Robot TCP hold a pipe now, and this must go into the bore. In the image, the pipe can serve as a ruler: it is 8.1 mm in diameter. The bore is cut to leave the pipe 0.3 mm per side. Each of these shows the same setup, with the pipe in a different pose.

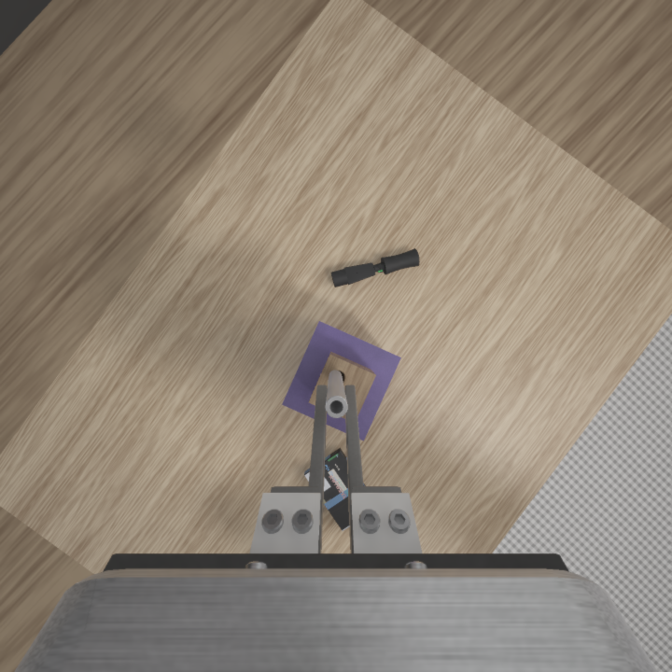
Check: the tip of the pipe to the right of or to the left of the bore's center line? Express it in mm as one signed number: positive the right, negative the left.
-2
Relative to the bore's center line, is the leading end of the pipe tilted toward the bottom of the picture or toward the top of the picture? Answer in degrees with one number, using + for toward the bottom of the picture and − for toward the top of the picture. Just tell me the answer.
0

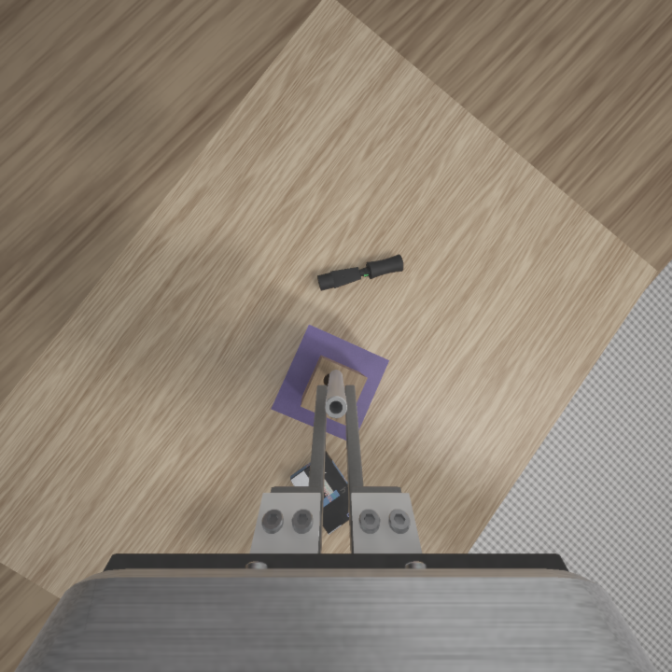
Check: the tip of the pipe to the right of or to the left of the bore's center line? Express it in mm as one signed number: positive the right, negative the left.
3
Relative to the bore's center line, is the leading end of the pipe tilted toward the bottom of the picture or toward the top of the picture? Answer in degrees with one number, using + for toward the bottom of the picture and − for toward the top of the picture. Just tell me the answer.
-1

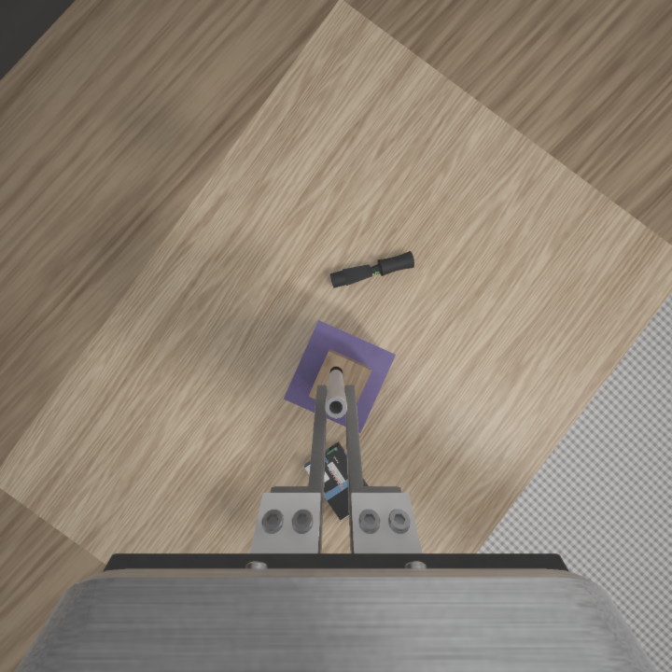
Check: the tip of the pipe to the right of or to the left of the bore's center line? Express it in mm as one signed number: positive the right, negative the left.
0
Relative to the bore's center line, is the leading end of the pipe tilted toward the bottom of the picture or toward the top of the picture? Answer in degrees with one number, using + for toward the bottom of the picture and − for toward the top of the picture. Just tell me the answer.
0

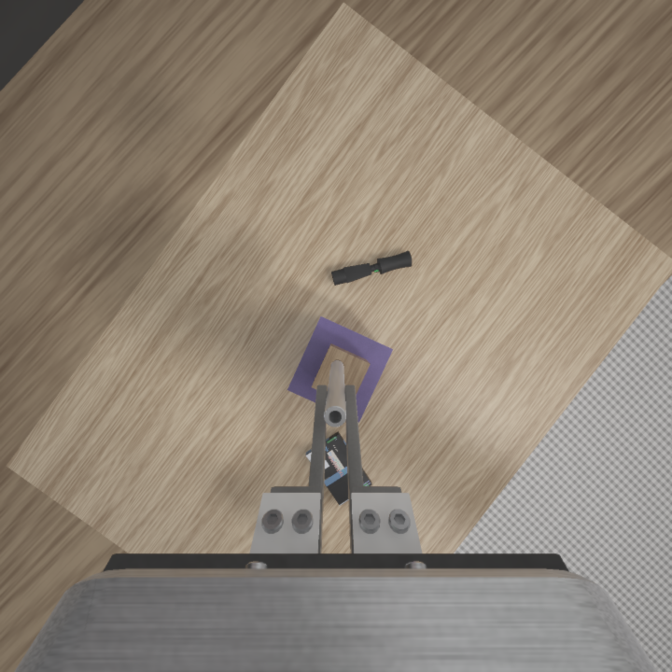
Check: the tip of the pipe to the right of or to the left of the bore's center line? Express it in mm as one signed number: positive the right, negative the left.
0
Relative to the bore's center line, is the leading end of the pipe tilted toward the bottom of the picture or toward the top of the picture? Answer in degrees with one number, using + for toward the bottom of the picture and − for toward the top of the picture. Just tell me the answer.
-6

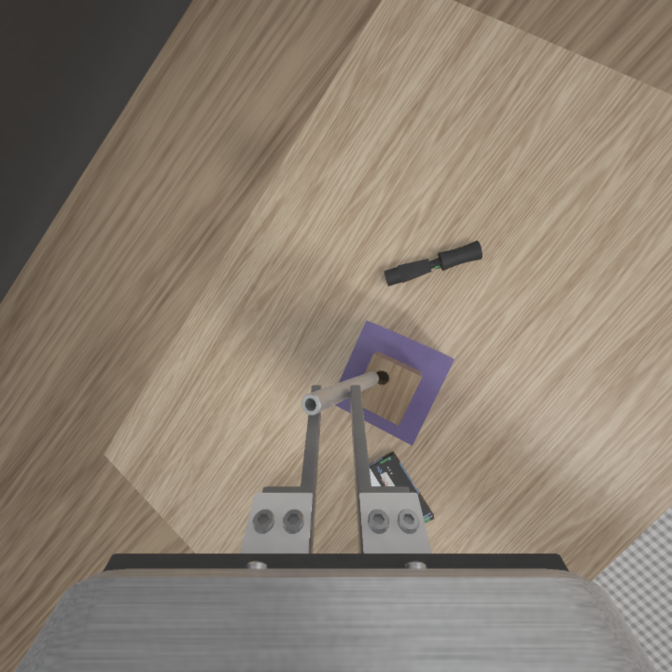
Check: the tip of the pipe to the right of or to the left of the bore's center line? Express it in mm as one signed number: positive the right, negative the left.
-5
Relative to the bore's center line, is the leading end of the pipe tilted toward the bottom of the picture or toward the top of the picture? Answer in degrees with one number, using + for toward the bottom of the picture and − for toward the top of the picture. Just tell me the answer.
0
